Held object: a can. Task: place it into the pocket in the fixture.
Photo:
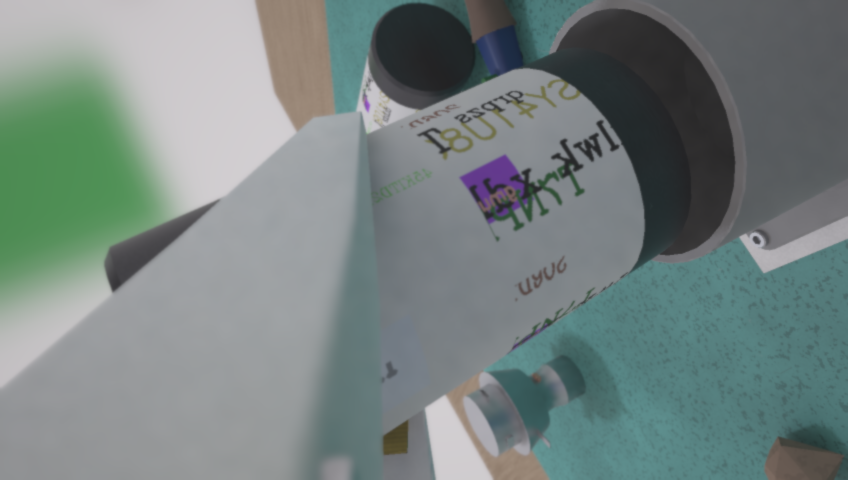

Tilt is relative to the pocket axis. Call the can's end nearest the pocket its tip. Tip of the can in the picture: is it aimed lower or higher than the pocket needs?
higher
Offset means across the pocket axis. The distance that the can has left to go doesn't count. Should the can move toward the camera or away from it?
toward
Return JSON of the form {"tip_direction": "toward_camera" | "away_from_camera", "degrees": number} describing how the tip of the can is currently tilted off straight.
{"tip_direction": "away_from_camera", "degrees": 3.8}
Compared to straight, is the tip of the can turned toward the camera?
No
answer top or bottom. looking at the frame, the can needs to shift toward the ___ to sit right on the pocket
top
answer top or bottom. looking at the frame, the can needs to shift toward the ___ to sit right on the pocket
top
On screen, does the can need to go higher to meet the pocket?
Yes
